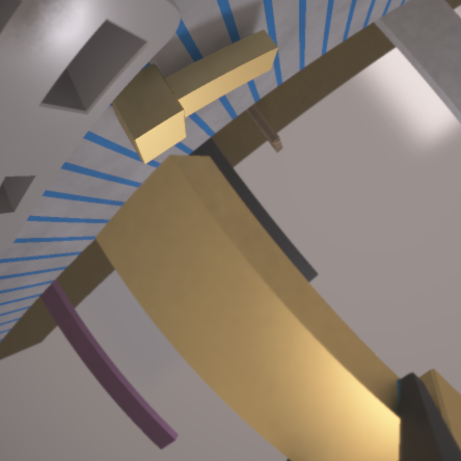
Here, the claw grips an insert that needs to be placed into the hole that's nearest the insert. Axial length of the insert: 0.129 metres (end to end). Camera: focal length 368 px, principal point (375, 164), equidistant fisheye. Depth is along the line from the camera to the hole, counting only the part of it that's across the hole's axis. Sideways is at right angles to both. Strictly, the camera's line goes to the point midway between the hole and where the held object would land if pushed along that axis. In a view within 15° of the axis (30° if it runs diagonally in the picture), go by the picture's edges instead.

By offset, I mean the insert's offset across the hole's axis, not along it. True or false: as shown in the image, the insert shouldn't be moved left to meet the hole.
True
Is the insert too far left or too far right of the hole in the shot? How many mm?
Left, 3.1 mm
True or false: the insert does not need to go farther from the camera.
False
